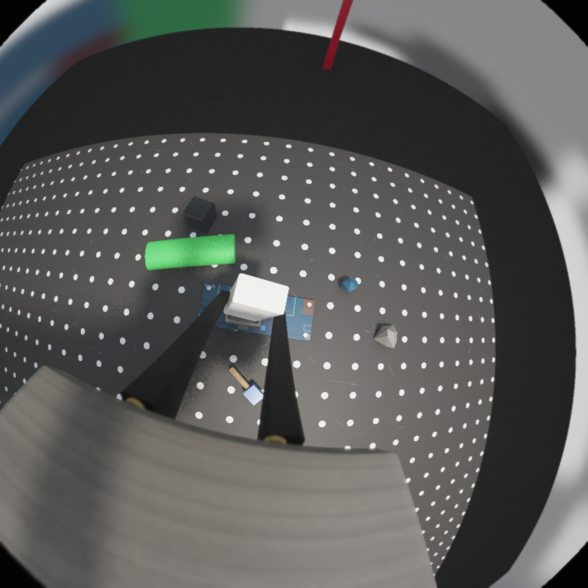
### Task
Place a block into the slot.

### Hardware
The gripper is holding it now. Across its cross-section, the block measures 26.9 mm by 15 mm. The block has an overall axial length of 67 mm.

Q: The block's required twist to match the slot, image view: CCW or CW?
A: CCW

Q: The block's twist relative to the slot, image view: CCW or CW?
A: CW

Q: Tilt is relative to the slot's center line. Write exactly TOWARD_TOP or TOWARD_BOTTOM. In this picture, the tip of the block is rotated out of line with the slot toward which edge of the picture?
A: TOWARD_TOP

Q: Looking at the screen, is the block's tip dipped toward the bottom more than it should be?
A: No

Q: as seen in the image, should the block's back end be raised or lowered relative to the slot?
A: it should be raised.

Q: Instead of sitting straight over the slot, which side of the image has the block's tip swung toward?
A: Left

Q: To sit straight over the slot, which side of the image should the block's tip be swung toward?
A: Right

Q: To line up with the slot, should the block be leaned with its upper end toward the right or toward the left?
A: Its upper end should be leaned toward the left.
